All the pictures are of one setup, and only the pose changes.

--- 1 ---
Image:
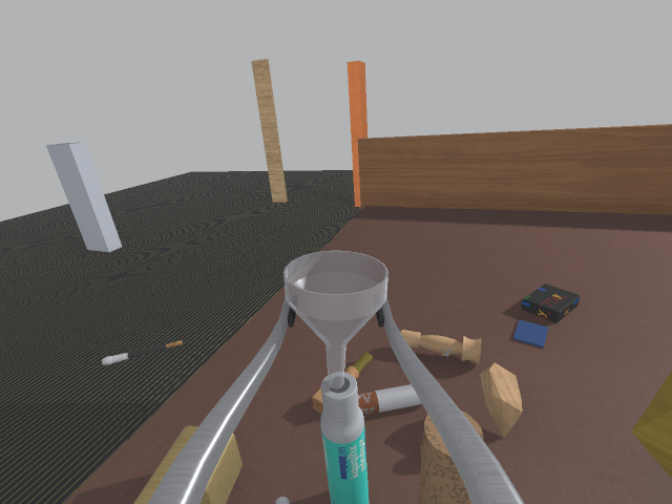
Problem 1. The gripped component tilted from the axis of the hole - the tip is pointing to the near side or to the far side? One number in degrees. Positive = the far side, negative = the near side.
-1
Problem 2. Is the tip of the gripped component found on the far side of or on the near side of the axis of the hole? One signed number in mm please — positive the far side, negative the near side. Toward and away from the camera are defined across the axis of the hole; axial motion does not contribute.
+0.5
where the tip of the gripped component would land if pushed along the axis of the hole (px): (336, 383)
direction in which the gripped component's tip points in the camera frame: [0.00, 0.93, 0.37]

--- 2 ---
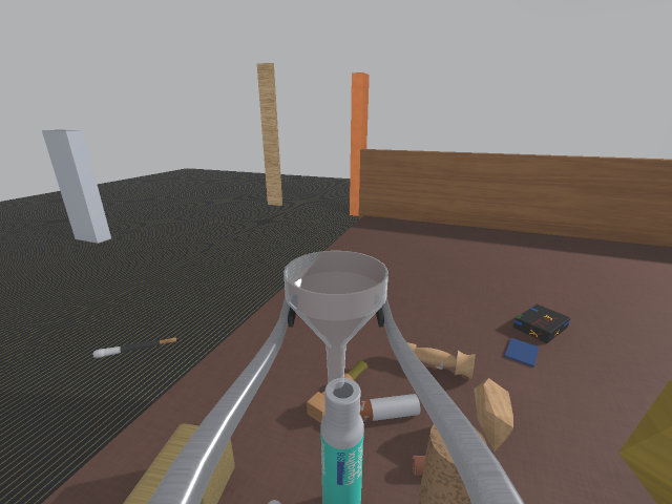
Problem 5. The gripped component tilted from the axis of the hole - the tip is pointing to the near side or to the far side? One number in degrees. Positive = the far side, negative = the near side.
0
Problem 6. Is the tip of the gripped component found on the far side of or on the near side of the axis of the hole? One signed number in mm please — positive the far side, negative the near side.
-0.8
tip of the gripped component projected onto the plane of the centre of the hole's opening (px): (335, 391)
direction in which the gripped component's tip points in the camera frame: [0.00, 0.93, 0.37]

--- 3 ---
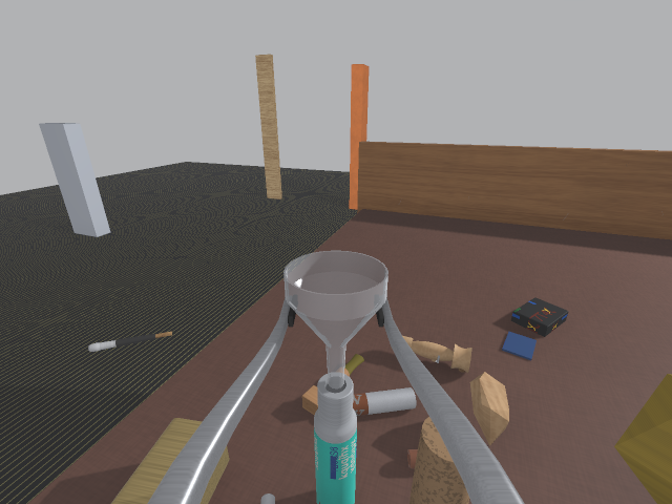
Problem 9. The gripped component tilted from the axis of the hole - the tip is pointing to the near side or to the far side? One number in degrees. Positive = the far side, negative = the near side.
-1
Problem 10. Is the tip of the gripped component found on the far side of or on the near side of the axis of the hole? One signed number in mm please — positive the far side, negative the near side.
-0.2
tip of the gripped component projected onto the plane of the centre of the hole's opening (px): (336, 384)
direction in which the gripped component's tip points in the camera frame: [0.00, 0.93, 0.37]

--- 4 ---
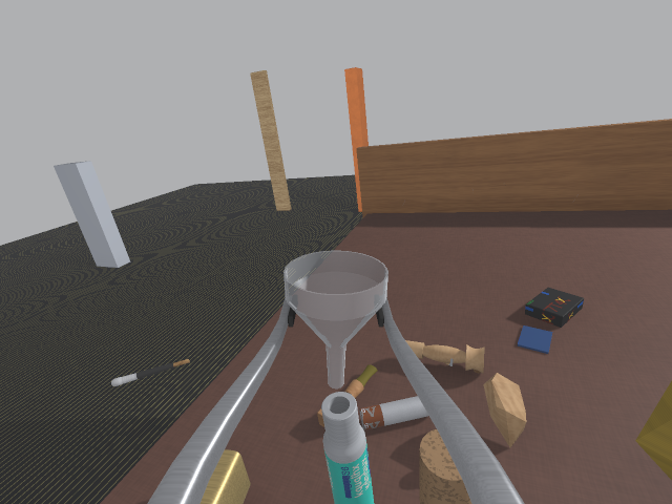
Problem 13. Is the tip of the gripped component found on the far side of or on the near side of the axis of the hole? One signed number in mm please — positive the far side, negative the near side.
+2.0
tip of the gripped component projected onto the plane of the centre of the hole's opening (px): (338, 401)
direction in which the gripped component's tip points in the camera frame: [0.00, 0.93, 0.37]

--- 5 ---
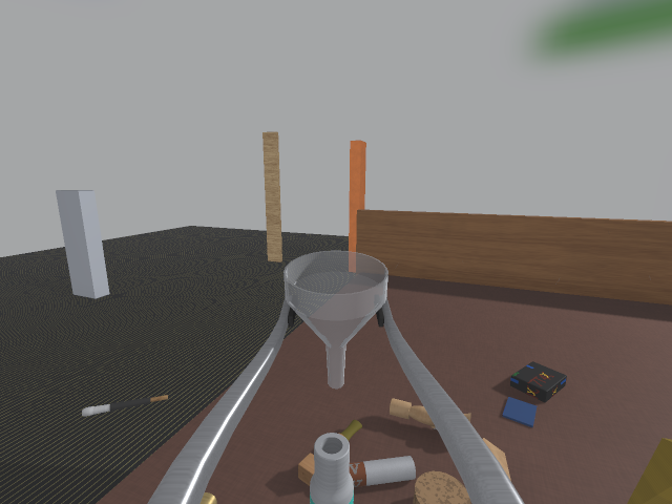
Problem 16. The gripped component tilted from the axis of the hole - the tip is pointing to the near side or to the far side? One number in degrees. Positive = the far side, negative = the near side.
+10
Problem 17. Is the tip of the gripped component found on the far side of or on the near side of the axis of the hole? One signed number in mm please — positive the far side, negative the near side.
+3.3
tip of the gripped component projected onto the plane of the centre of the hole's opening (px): (335, 439)
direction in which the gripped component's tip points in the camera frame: [0.00, 0.93, 0.37]

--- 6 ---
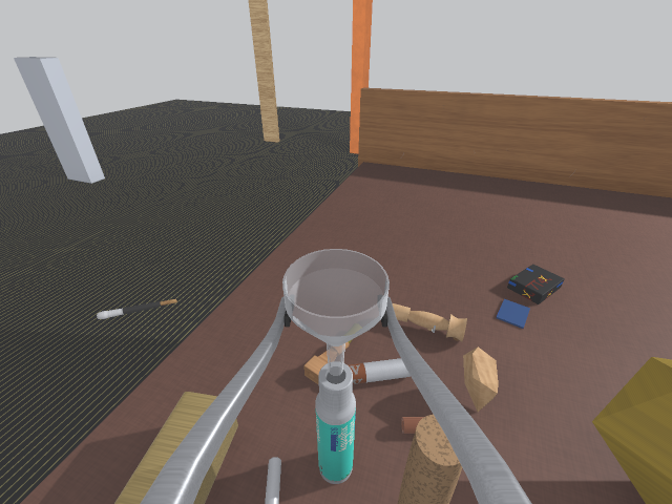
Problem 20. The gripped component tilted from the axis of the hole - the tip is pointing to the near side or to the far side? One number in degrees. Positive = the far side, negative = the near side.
+3
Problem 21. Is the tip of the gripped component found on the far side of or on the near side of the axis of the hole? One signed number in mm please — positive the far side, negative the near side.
+1.3
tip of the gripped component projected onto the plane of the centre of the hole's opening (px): (335, 372)
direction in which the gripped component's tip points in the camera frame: [0.00, 0.81, 0.58]

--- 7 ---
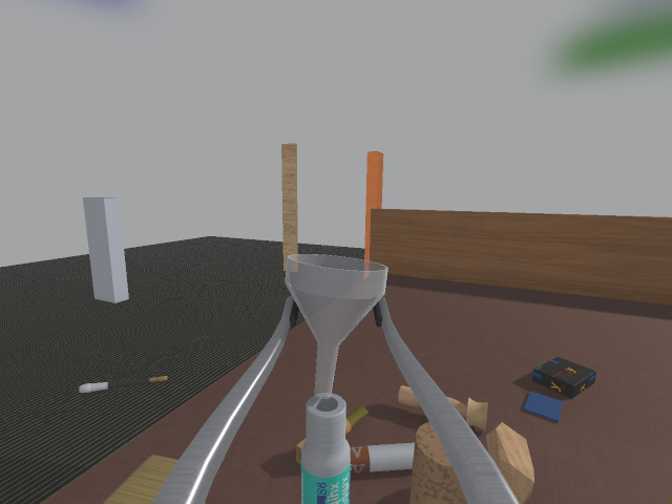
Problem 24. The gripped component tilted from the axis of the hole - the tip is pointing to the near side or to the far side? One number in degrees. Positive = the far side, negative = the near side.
-4
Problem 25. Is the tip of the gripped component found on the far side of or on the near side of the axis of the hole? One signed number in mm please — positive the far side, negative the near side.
+3.0
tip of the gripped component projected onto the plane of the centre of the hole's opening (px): (322, 399)
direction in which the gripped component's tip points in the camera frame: [-0.11, 0.99, 0.10]
